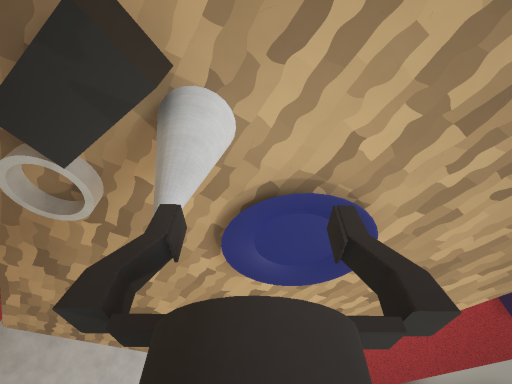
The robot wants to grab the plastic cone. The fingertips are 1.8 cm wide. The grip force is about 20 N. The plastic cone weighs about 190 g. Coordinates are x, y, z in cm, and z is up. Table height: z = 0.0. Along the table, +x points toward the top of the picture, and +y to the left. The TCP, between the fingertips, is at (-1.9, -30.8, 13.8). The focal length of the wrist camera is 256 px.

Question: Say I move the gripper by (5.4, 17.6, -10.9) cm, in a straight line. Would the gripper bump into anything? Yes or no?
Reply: Yes
